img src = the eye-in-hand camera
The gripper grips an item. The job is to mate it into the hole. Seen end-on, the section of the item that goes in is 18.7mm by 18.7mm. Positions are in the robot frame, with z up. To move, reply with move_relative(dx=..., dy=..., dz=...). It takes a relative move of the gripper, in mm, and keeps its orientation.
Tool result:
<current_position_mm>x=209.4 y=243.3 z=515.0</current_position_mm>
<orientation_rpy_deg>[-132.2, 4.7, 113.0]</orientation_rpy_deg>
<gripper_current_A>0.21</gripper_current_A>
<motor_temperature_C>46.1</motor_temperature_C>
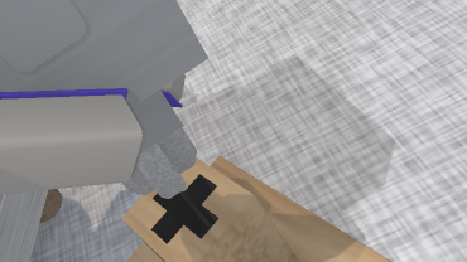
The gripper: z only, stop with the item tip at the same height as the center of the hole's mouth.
move_relative(dx=0.0, dy=0.0, dz=-10.9)
